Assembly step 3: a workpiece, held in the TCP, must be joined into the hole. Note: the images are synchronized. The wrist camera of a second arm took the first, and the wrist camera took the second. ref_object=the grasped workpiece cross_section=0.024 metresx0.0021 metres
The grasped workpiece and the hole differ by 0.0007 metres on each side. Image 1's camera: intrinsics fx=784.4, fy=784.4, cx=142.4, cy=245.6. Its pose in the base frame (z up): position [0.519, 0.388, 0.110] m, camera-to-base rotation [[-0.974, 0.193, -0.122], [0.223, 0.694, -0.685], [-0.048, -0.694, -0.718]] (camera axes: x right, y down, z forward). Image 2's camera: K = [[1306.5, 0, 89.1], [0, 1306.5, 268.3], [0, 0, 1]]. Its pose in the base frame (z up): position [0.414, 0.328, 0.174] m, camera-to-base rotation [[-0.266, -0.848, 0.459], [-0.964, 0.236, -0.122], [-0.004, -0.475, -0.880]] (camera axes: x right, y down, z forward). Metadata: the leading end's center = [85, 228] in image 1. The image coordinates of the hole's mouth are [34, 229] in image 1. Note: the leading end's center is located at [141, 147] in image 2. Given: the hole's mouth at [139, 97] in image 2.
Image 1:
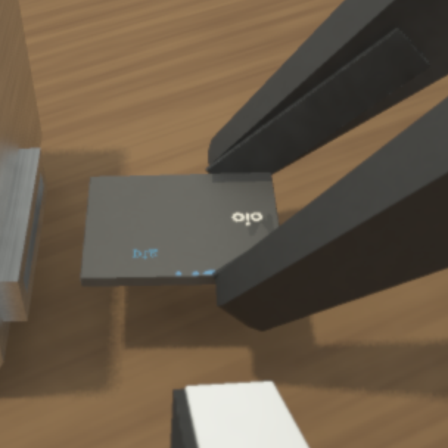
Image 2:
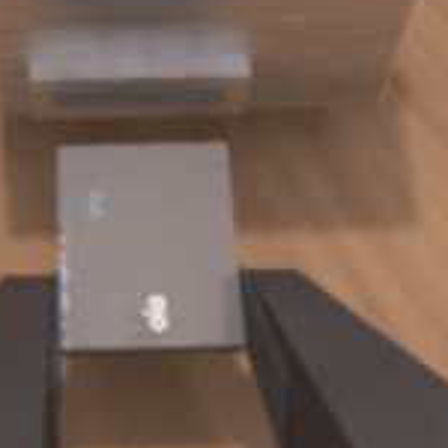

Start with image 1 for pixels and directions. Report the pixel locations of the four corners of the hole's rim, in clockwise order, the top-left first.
[41, 172], [43, 187], [26, 294], [23, 279]

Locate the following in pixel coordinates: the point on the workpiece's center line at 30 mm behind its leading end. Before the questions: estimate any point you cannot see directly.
[266, 224]

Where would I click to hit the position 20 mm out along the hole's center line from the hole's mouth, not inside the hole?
[153, 227]

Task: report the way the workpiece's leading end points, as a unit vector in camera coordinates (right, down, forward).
[-1.00, 0.02, 0.05]

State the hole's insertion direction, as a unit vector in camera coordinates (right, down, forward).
[-1.00, 0.02, 0.05]

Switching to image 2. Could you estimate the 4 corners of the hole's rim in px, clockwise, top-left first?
[51, 92], [227, 88], [225, 102], [52, 106]

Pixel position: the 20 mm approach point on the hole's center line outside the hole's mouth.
[145, 215]

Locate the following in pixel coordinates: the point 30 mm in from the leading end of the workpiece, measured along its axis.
[152, 337]

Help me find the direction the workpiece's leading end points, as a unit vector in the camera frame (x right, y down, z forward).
[-0.03, -0.88, 0.47]

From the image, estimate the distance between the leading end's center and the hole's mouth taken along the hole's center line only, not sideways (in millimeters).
9 mm

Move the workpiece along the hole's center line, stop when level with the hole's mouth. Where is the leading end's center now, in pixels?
[139, 97]

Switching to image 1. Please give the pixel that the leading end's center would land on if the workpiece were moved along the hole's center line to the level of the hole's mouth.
[34, 229]

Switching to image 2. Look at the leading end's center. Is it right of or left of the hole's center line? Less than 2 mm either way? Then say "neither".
neither

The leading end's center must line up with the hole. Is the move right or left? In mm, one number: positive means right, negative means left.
0
